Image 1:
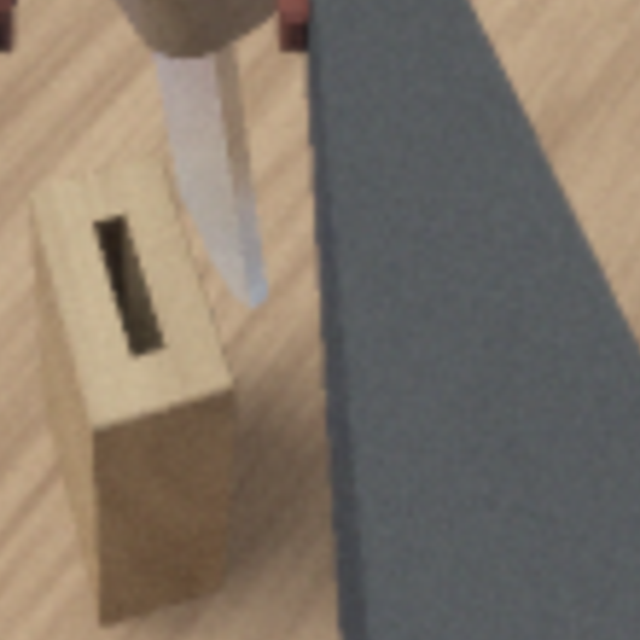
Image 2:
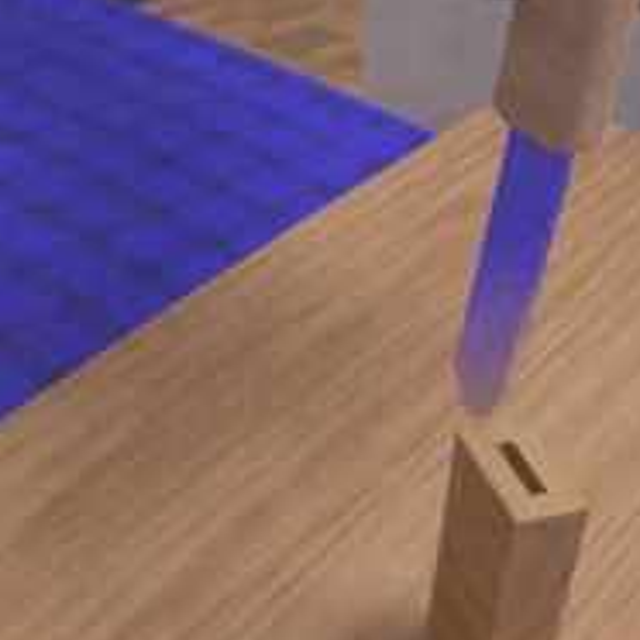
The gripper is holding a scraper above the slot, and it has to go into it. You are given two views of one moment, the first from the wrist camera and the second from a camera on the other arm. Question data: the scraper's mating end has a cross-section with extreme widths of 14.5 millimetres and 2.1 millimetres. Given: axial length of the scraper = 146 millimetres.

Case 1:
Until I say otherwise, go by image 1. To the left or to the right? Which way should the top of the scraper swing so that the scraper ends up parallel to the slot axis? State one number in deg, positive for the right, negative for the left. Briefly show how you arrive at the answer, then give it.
Bottom at (228,278)
30 mm back along its center line: (205,138)
If it were straight, that would be at (237,129)
The difference has a component of 31.5 px to the left
At about 10.43 px/mm, that's 31.5 / 10.43 = 3.0 mm
Its top leans asin(3.0 / 30) = 6° that way, so its bottom points to the right
=> 6
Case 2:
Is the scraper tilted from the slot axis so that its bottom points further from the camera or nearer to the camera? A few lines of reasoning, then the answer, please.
If it were straight, the scraper would be seen about 27° from end-on
It's seen about 25° from end-on
Its top leans 27 - 25 = 2° nearer to the camera, so its bottom points further from the camera
=> Further
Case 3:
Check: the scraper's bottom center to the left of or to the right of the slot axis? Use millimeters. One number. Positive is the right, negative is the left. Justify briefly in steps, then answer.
Bottom at (228,278), slot at (128,283)
Gap along the axis ≈ 10.4 mm
Pushed straight in, it lands at (225,323)
Its miss has a component of 98.6 px to the right
Scale that way ≈ 9.03 px/mm
Offset = 98.6 / 9.03 = 10.9 mm
=> 10.9
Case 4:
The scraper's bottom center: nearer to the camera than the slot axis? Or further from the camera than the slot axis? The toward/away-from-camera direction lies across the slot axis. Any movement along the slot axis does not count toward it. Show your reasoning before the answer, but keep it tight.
Image 1: bottom at (228,278), slot at (128,283)
Image 2: bottom at (471,411), slot at (521,467)
Let g be the gap along the axis, d the offset away from image 1's camera, and s the offset to the right in image 1
s ≈ 10.9 mm
In image 1 it looks 0.4 mm out along the axis: 0.44 g + 0.9 d - 0.05 s = 0.4
In image 2 it looks 8.8 mm out along the axis: 0.77 g - 0.61 d - 0.16 s = 8.8
Solving: g = 10.5 mm, d = -4.1 mm
=> Nearer
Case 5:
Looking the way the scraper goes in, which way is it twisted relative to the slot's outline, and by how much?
Counterclockwise, 12°
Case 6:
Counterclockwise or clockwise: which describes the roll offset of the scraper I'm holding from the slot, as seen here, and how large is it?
Counterclockwise, 12°.
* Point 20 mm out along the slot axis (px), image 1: (127,192)
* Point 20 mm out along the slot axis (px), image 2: (536,387)
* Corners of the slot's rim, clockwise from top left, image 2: (495,444), (512,440), (548,492), (530,496)
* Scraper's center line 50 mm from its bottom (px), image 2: (531,183)
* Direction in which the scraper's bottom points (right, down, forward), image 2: [-0.11, 0.72, 0.68]
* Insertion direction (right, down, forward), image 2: [-0.01, 0.71, 0.71]
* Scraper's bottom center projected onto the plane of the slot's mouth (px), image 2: (465,452)
